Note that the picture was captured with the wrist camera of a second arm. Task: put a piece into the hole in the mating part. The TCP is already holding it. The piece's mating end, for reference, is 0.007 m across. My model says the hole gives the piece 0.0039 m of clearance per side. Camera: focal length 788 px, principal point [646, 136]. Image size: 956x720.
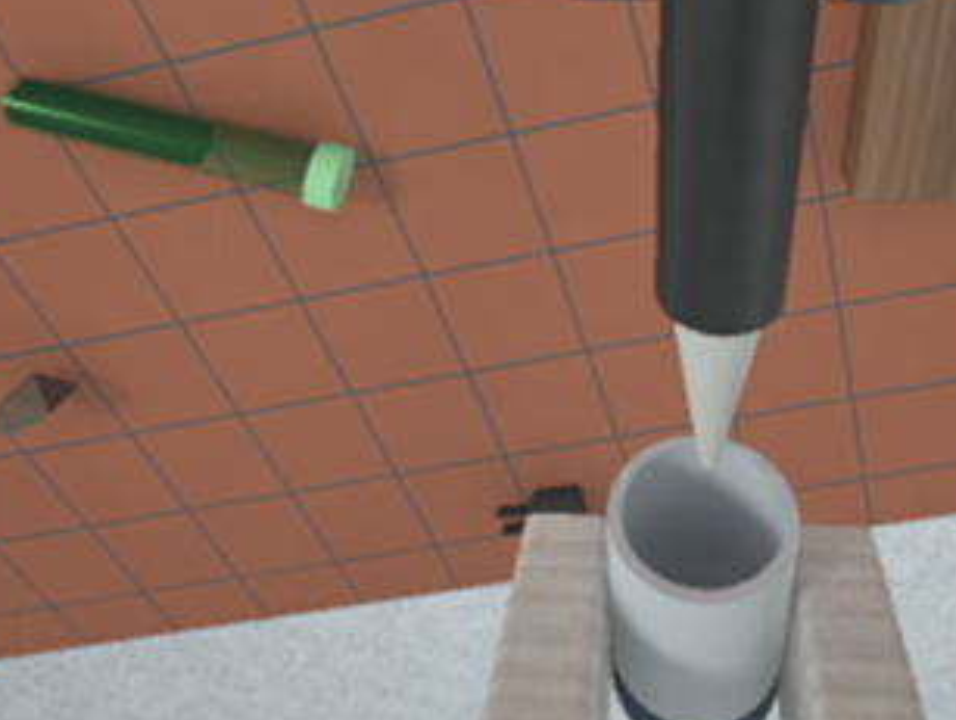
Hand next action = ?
It's lined up and straight, so push it straight in.
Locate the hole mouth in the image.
[702, 511]
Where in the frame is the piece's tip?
[708, 462]
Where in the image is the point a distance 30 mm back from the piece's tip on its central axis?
[729, 145]
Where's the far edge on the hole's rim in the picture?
[706, 445]
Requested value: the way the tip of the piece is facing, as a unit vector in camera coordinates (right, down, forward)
[-0.01, 0.88, 0.47]
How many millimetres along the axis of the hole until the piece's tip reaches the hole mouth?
8.7 mm
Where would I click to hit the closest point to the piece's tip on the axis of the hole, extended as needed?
[706, 442]
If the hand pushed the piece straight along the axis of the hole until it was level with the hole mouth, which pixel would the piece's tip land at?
[704, 532]
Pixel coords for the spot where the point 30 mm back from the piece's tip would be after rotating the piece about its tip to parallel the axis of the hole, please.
[727, 140]
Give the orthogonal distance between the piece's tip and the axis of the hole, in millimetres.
2.1 mm
